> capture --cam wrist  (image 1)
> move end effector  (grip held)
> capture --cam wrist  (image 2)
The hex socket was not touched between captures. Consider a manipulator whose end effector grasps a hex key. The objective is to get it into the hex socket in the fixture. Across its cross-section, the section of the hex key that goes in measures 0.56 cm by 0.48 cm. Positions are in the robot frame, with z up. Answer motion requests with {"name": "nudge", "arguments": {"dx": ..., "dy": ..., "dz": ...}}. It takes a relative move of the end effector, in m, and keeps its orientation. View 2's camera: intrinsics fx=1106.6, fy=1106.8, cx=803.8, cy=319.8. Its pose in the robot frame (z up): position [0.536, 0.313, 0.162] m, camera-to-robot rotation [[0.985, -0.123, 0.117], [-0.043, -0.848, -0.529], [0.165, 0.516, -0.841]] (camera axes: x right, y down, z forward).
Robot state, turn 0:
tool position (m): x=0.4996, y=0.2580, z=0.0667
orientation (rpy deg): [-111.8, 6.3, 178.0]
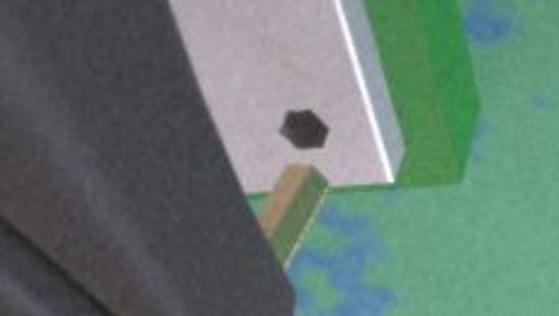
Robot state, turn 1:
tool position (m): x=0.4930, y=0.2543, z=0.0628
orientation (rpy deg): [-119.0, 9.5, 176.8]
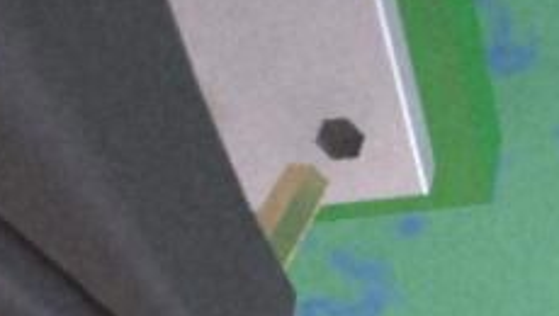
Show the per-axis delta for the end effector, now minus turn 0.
x=-0.0066, y=-0.0037, z=-0.0039
